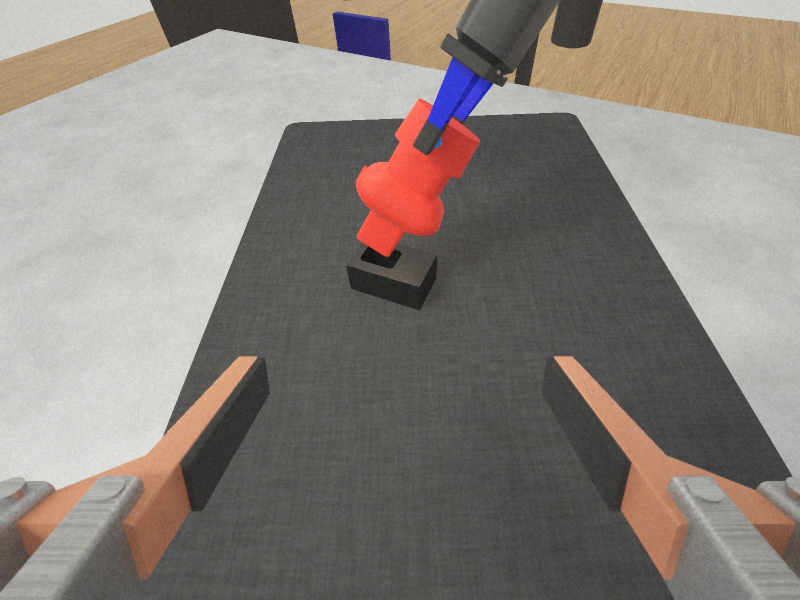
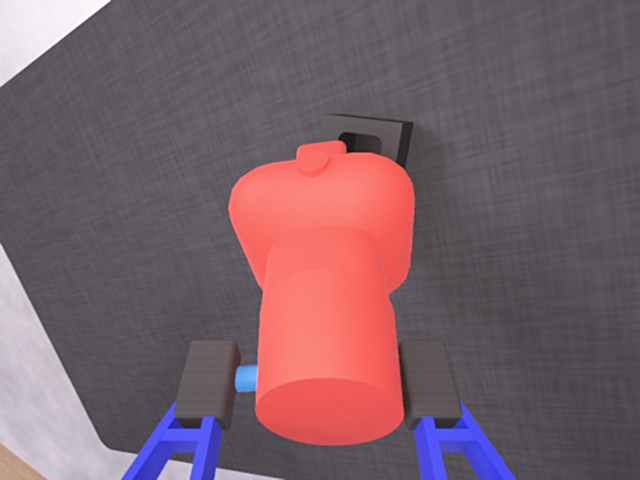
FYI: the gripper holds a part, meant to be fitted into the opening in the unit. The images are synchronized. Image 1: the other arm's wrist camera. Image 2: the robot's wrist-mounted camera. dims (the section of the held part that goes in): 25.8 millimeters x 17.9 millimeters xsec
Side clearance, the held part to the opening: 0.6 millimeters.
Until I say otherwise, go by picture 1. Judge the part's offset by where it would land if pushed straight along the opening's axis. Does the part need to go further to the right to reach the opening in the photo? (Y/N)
Y

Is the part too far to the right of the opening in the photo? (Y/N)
N

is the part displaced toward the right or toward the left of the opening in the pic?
toward the left

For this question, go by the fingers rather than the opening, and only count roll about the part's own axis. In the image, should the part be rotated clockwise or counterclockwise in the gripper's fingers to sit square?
clockwise

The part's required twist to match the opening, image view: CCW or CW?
CW

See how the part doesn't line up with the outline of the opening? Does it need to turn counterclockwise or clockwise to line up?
clockwise

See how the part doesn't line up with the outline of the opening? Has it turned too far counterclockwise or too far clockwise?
counterclockwise

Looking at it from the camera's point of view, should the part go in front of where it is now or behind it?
behind

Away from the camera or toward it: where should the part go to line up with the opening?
Away from it

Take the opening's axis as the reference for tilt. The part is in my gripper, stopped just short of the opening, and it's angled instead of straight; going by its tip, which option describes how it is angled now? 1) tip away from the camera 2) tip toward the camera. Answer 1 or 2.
2

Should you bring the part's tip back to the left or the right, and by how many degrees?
The right, 33.9°
